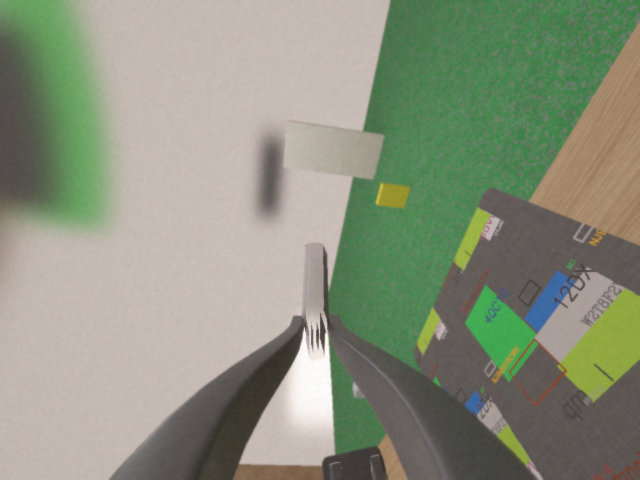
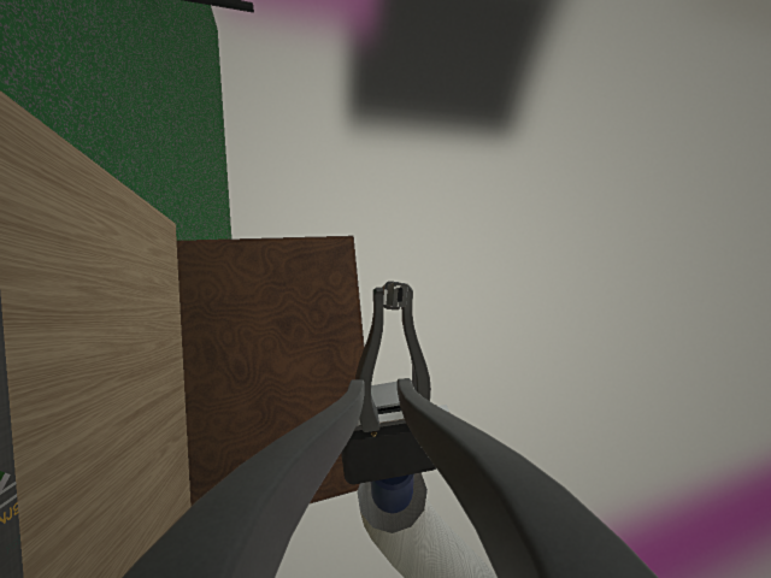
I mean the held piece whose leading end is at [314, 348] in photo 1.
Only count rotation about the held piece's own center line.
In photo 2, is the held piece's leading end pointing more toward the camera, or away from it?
toward

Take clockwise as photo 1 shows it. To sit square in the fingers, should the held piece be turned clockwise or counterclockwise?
clockwise

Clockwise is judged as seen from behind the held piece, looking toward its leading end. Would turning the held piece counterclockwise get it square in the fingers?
no
